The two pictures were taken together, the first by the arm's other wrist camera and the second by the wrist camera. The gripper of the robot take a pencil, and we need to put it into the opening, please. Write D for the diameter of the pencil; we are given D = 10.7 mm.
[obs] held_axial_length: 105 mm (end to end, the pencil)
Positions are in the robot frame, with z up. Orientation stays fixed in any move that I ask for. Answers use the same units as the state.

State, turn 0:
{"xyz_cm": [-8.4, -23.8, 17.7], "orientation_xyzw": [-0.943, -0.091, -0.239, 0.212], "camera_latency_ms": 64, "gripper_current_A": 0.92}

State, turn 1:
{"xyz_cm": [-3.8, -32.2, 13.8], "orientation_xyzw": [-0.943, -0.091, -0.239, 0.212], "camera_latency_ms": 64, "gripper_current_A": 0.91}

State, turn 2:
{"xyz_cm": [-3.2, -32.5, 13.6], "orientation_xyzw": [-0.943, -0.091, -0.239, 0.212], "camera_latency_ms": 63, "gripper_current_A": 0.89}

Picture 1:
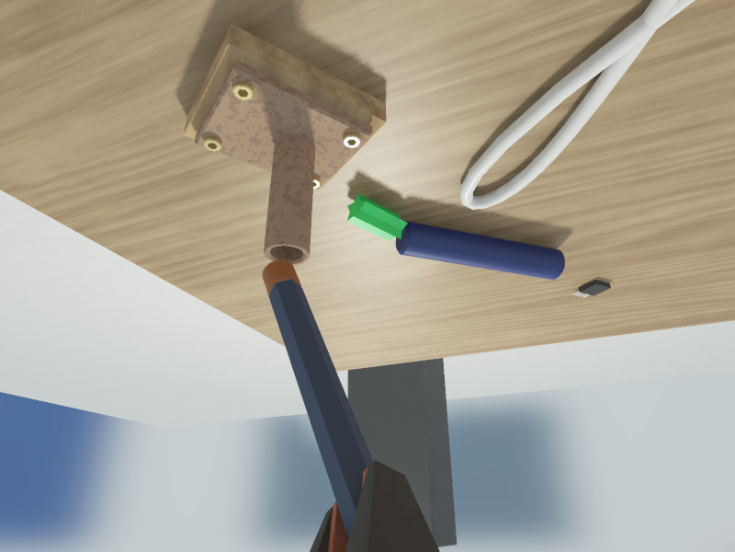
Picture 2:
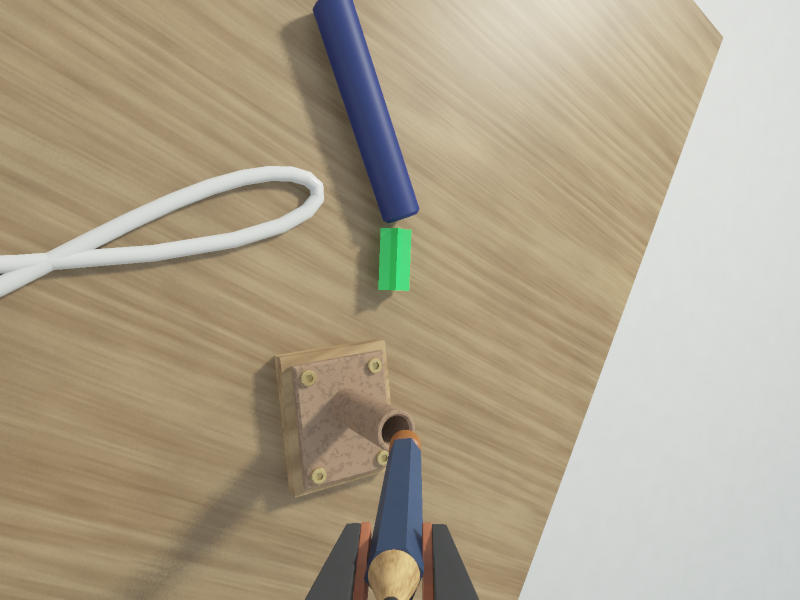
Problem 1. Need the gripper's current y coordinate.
-32.5
